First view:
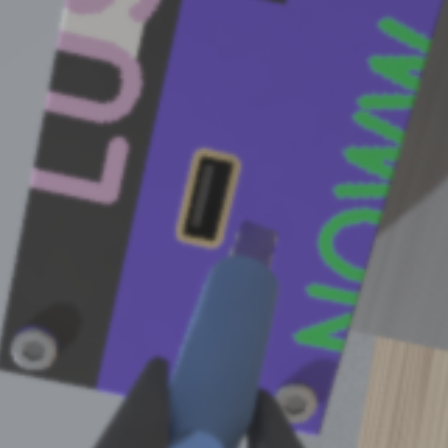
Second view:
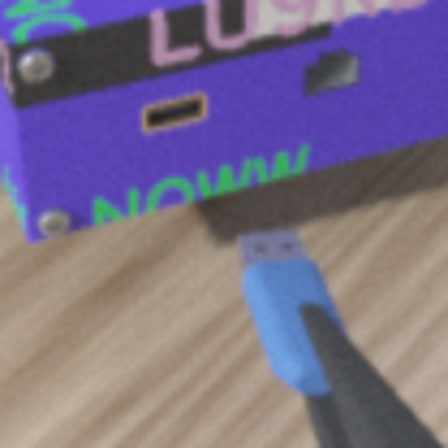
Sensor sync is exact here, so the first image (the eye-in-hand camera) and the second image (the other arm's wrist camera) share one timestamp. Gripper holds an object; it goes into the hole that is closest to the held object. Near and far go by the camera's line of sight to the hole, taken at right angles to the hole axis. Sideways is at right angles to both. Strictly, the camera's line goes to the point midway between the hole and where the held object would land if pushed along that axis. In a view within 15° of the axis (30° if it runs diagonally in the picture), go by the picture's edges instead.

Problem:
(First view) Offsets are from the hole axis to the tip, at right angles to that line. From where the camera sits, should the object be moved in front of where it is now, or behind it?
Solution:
behind
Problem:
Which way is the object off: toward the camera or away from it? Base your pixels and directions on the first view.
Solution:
Toward the camera, 3.1 mm.
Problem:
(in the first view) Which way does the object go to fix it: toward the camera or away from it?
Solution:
Away from the camera, 3.1 mm.
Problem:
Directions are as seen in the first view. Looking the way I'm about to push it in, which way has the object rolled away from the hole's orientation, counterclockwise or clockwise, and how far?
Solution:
Clockwise, 5.9°.
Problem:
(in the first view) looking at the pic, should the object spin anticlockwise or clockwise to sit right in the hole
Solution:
anticlockwise
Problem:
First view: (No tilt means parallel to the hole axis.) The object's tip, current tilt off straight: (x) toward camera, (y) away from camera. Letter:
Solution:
x
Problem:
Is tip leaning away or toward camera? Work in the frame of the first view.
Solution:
toward
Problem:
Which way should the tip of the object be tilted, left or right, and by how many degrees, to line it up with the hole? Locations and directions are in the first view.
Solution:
Left, 9.5 degrees
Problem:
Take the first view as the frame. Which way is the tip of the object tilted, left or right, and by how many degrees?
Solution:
Right, 9.5 degrees
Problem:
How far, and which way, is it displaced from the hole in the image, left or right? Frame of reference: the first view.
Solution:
4.0 mm right
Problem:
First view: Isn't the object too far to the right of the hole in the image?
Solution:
Yes
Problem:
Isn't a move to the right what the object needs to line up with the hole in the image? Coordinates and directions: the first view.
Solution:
No
